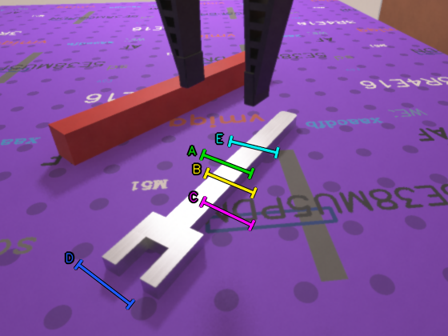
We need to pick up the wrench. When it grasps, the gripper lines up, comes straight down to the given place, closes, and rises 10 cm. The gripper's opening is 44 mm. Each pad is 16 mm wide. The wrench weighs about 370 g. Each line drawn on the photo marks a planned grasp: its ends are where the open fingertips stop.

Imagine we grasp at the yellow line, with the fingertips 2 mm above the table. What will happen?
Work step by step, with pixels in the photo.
Open fingertips: (206, 173) and (253, 192)
Way in: clear.
The fingers overlap it by 8 mm from their tips.
Width at the pads: 18 mm
Once gripped, the pads press on it head-on.
Weight: about 370 g
Center of mass: (226, 180), 3 mm horizontally from the middle of where it's gripped
The pads can hold that.
Answer: It's held firmly, and lifts cleanly.
